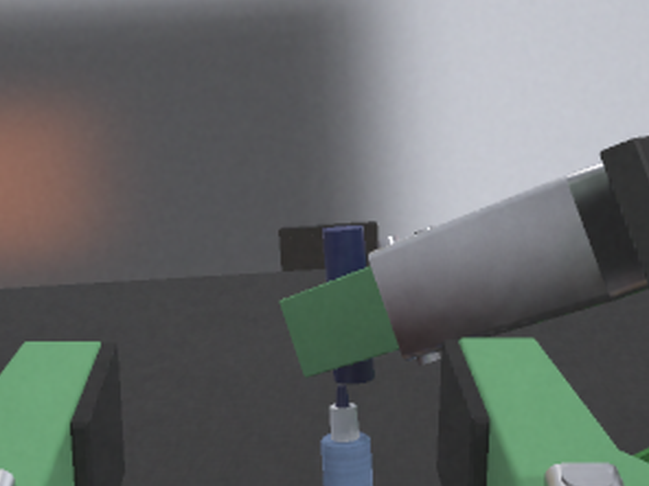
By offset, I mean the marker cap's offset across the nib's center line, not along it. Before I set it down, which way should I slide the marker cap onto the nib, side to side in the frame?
Left
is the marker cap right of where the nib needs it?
yes
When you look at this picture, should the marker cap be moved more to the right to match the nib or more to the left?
left
